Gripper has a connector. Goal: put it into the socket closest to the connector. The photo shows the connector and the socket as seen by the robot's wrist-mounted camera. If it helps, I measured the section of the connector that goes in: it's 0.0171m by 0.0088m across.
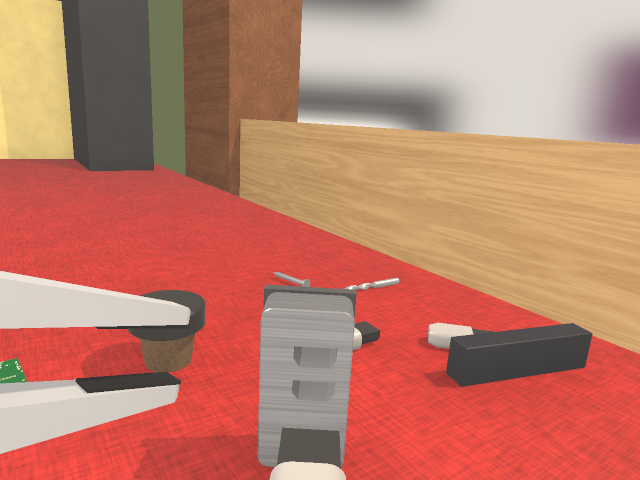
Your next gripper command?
It's lined up and straight, so slide it straight in.
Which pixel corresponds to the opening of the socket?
(315, 357)
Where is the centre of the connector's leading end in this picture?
(310, 441)
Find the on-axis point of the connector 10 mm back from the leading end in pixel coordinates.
(308, 465)
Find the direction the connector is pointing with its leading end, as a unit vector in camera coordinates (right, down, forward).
[0.01, -0.25, 0.97]
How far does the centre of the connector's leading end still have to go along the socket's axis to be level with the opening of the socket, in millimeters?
50.4 mm
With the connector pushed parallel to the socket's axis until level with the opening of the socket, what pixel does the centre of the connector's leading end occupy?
(315, 357)
